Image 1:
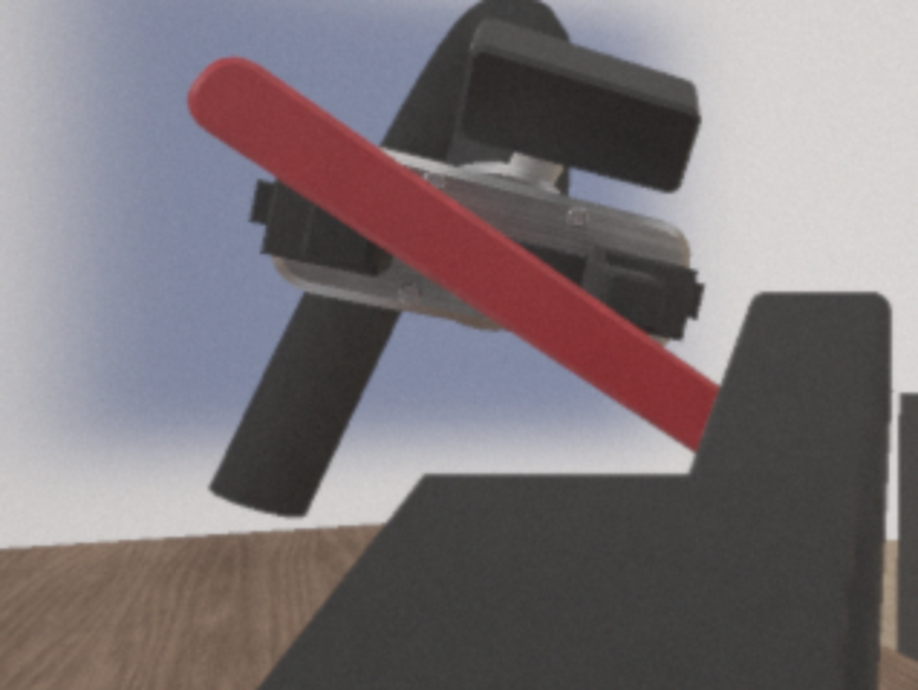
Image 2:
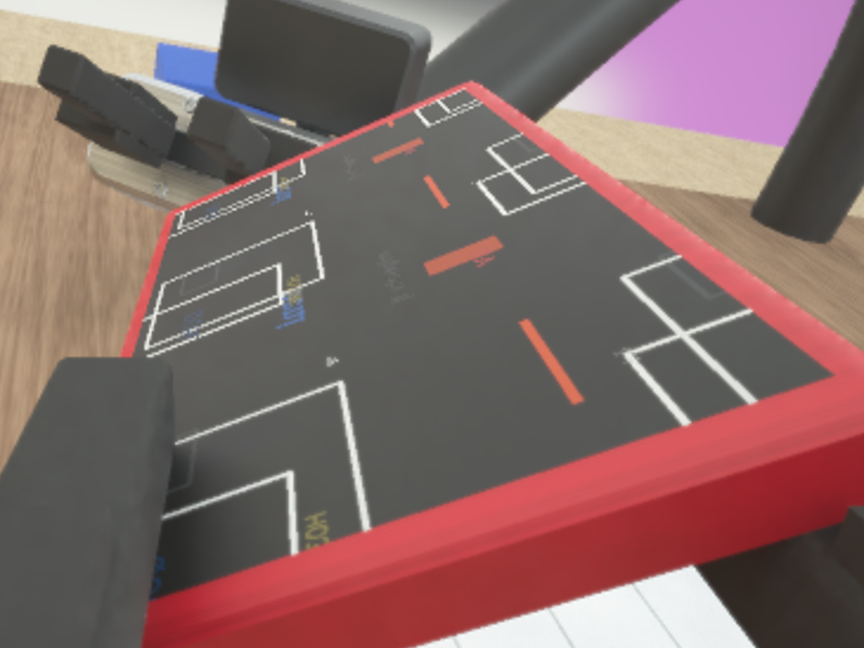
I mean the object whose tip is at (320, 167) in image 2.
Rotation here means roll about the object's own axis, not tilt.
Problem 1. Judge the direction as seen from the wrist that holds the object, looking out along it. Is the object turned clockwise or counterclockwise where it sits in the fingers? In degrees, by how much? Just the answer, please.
23 deg counterclockwise
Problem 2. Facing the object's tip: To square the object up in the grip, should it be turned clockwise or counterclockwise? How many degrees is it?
23 deg counterclockwise
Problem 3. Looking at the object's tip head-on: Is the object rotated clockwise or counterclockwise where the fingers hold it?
Clockwise
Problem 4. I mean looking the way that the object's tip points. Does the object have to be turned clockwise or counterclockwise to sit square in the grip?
Clockwise
